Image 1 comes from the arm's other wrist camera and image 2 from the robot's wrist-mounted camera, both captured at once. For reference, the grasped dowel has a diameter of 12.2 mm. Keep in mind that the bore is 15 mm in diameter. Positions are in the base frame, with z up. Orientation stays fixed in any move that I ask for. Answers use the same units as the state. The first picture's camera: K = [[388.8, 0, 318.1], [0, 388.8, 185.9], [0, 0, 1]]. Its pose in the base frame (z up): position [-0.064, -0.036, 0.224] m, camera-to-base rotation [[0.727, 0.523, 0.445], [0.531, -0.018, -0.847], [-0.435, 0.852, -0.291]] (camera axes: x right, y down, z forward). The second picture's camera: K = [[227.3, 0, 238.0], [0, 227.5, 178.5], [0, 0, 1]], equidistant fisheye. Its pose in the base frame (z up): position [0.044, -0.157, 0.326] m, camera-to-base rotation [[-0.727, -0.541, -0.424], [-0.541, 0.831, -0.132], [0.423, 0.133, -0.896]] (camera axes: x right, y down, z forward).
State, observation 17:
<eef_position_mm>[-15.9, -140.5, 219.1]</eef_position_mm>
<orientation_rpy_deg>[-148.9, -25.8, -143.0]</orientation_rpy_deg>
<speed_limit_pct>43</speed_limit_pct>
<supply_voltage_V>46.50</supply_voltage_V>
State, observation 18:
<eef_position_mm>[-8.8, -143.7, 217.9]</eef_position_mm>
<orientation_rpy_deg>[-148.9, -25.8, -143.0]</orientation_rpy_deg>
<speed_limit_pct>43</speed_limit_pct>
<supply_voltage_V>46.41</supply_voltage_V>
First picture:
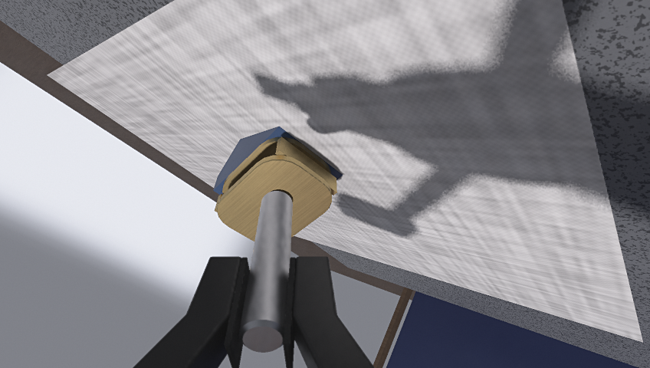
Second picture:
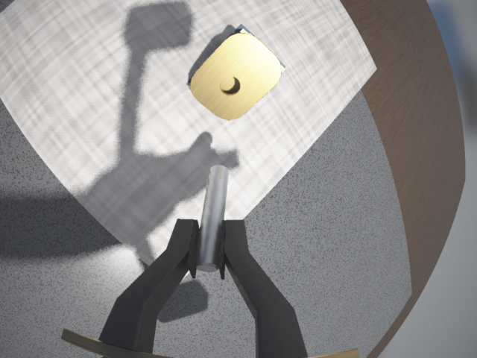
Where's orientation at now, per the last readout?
[-148.9, -25.8, -143.0]
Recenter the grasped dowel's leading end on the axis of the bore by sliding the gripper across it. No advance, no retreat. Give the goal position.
[15.5, -170.1, 239.1]
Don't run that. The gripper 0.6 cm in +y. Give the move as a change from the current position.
[0.0, 6.0, 0.0]
